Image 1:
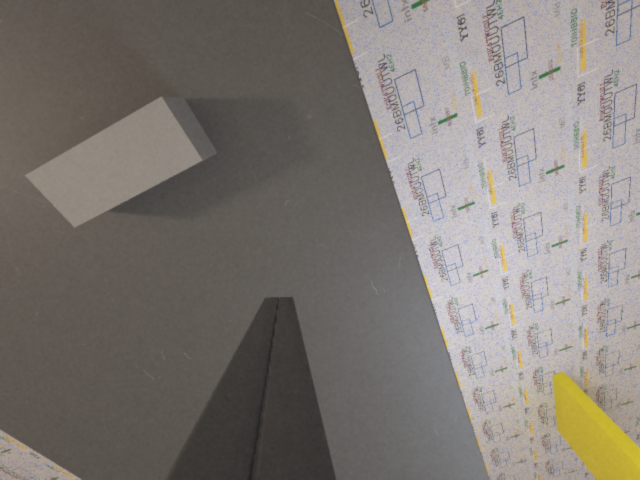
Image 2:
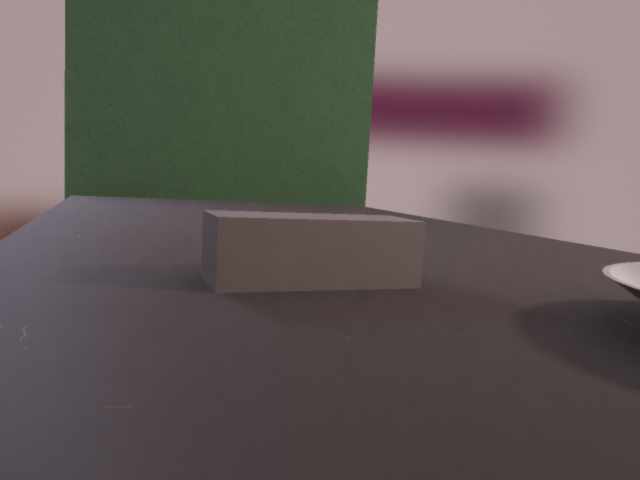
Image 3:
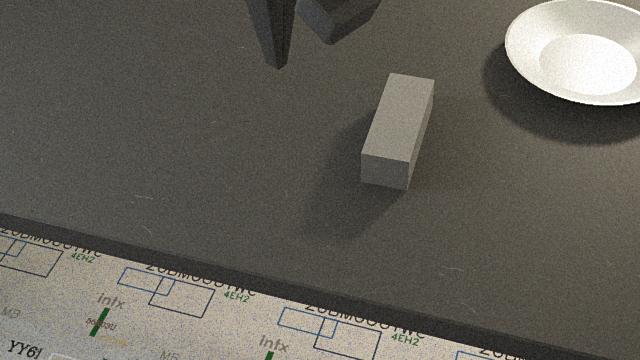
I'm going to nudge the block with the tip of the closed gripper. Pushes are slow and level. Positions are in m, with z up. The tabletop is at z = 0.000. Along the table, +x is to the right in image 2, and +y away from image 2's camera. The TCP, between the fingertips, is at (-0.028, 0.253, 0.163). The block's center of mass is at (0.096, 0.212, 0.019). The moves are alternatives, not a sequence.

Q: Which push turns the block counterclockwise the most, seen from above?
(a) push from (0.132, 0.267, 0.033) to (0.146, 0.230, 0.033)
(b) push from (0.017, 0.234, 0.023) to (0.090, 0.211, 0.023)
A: (b)

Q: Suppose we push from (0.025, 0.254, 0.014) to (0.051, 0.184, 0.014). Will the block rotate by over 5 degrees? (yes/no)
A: yes

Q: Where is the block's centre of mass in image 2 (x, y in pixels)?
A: (312, 249)

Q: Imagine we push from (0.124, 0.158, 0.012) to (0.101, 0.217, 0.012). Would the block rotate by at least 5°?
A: Yes

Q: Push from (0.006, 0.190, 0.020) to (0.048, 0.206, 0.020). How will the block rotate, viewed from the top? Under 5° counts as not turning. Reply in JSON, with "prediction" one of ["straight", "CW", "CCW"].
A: {"prediction": "straight"}

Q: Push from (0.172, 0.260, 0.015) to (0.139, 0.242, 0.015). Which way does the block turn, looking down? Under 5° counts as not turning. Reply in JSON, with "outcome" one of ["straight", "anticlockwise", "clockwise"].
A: {"outcome": "straight"}
